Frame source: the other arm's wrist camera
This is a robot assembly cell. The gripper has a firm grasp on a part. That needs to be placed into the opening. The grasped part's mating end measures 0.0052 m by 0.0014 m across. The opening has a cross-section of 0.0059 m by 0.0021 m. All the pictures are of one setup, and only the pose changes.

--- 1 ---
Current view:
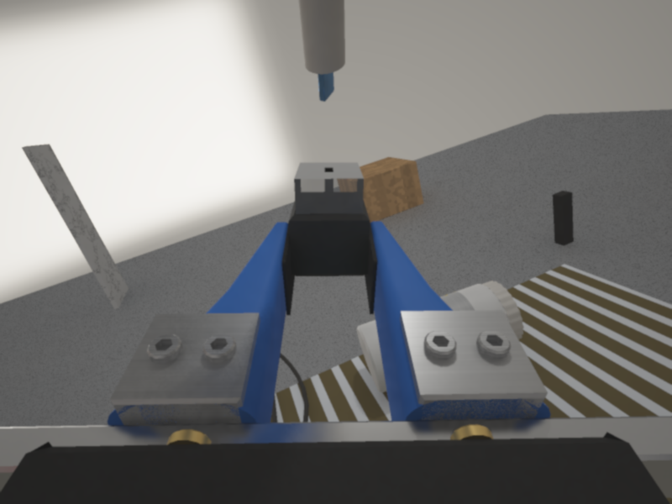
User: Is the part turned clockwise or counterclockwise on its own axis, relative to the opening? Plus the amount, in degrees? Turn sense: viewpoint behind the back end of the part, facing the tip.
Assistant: 25° clockwise

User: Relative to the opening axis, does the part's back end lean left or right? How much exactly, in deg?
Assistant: 2° left

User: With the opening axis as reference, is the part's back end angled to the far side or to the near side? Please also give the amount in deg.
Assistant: 28° to the near side
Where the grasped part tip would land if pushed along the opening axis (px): (327, 171)

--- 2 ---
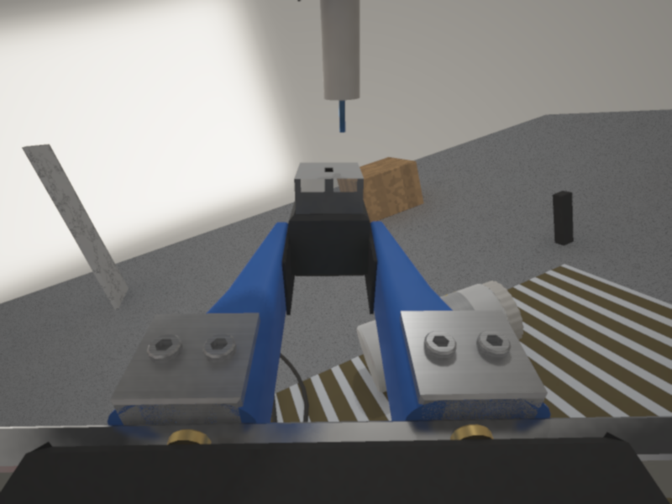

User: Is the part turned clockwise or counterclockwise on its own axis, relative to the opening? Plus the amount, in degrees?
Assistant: 2° clockwise

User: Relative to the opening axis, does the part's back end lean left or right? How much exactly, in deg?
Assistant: 2° left

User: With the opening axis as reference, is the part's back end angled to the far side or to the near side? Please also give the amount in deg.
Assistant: 4° to the near side
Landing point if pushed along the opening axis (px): (342, 169)

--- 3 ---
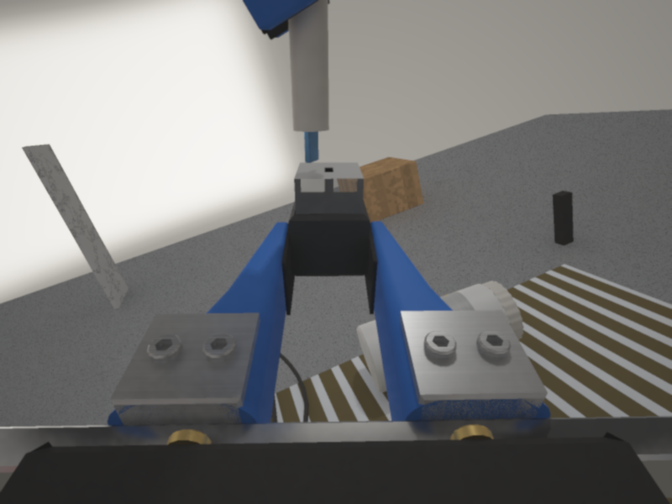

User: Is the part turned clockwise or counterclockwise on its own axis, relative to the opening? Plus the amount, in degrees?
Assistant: 23° clockwise

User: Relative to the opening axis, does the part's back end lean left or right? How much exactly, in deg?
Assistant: 0°

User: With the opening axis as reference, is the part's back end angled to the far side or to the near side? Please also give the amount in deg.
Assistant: 1° to the far side
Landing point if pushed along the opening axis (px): (312, 170)

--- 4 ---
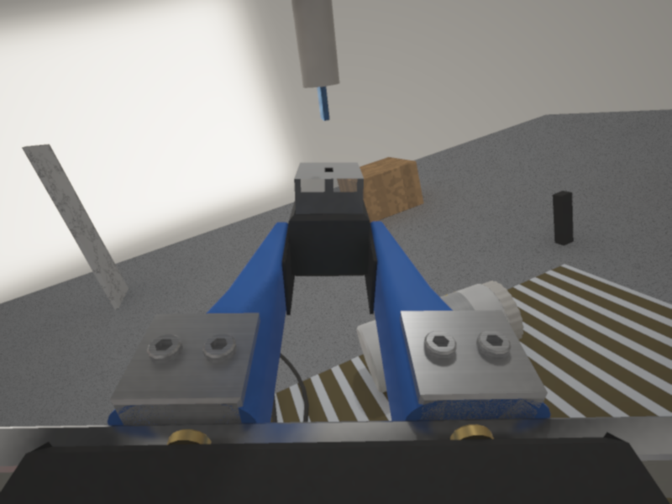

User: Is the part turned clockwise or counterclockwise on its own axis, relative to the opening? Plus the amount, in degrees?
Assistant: 10° counterclockwise

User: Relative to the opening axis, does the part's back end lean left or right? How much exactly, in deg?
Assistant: 6° left

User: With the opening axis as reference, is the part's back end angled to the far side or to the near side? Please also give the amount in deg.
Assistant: 3° to the near side
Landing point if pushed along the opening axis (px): (325, 171)
